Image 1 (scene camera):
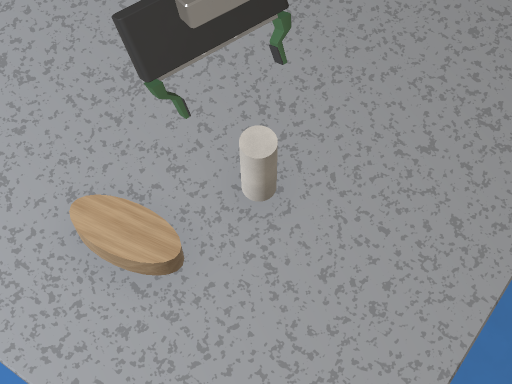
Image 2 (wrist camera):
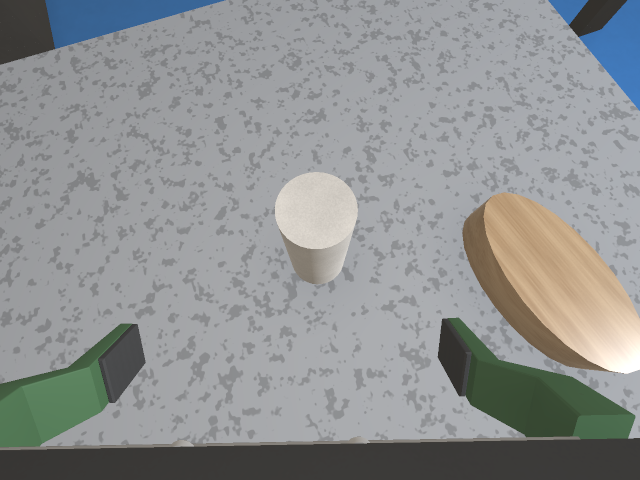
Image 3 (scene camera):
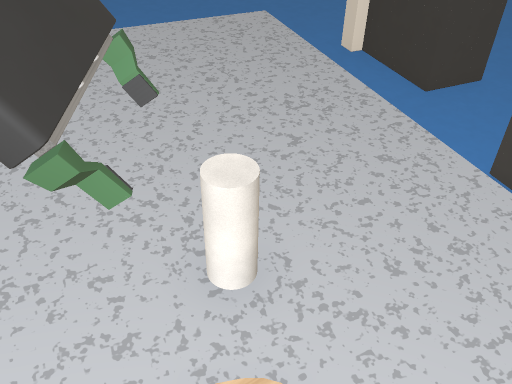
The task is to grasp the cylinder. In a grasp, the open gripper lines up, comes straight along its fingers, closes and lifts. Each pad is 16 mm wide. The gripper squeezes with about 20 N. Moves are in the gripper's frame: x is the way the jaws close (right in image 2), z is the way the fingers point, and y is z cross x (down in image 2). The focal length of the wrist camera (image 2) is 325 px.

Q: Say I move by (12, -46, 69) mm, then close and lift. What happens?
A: It's held firmly, and lifts cleanly.

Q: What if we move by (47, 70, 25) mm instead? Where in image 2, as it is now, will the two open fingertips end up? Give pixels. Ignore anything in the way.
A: (292, 434) and (503, 430)

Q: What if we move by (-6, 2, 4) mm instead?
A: (131, 342) and (417, 337)
